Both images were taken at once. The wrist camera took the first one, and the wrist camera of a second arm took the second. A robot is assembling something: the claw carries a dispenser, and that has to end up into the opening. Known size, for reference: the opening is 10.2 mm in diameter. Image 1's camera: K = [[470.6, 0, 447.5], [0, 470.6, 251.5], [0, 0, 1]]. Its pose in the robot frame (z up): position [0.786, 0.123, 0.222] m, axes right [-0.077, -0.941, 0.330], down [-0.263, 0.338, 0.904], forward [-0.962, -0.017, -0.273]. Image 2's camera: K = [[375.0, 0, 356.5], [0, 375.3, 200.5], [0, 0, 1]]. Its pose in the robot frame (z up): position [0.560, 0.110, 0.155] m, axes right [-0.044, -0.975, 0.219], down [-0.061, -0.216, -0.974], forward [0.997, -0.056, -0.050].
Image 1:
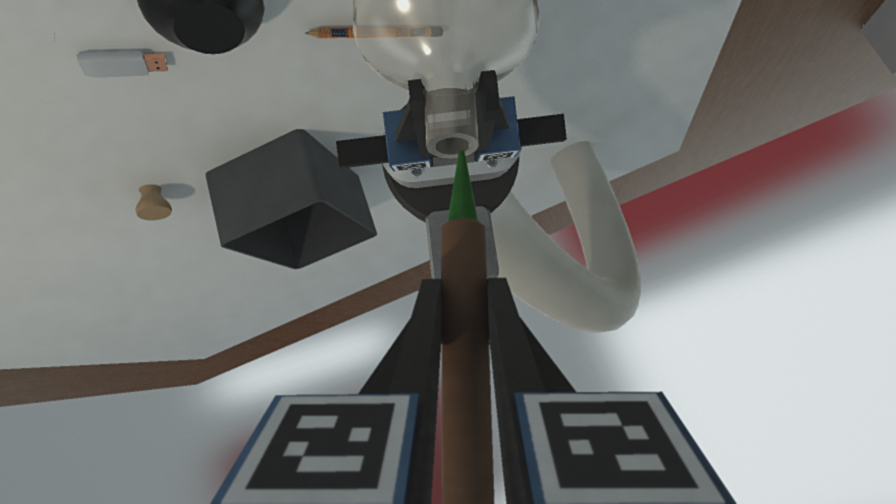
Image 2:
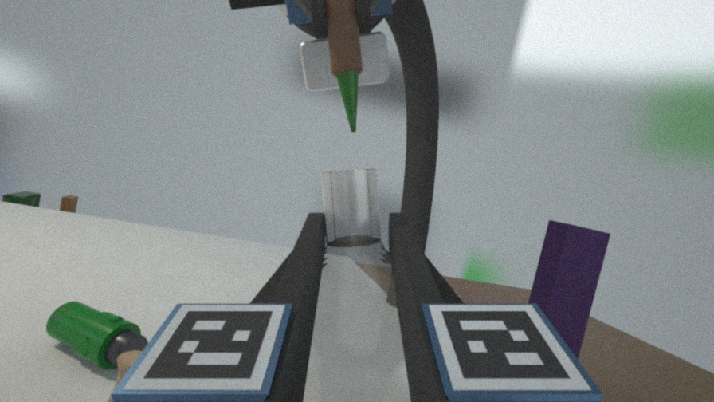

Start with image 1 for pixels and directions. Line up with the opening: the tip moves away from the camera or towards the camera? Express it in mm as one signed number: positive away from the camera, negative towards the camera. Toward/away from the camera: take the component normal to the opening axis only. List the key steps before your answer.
Image 1: tip at (461, 151), opening at (452, 146)
Image 2: tip at (353, 132), opening at (348, 170)
Let g be the gap along the axis, d the offset away from image 1's camera, and s the offset to the right in image 1
s ≈ 2.3 mm
In image 1 it looks 1.4 mm out along the axis: 0.88 g + 0.47 d = 1.4
In image 2 it looks 12.2 mm out along the axis: 1.0 g + 0.02 d = 12.2
Solving: g = 12.6 mm, d = -20.6 mm
Final answer: 20.6
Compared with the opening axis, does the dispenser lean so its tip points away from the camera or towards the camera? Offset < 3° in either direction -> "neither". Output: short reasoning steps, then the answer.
If it were straight, the dispenser would be seen about 63° from end-on
It's seen about 62° from end-on
Its tail end leans 63 - 62 = 1° towards the camera, so its tip points away from the camera
Final answer: neither
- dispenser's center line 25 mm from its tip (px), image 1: (463, 251)
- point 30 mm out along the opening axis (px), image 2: (340, 58)
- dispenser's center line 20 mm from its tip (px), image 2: (347, 70)
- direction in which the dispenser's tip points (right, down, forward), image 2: [0.11, 0.99, 0.05]
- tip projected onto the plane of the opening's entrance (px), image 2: (356, 171)
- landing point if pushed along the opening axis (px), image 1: (458, 105)
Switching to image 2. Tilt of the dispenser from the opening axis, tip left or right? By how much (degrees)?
2° right
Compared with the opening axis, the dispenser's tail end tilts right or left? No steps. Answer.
left
